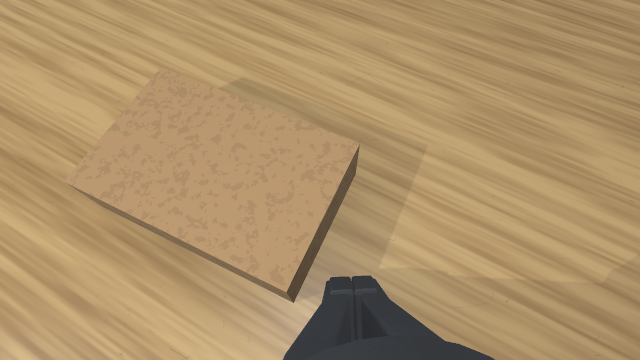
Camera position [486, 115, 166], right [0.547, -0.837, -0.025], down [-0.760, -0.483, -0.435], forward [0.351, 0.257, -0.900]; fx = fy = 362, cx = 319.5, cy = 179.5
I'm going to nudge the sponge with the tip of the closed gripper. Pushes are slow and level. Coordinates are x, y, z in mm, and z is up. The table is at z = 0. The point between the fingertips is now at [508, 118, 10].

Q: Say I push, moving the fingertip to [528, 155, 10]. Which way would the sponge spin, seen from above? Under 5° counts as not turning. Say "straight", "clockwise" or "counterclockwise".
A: counterclockwise
